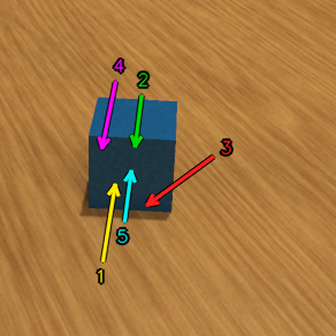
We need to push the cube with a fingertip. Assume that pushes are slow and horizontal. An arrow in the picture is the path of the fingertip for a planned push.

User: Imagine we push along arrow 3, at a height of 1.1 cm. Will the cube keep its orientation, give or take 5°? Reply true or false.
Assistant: false
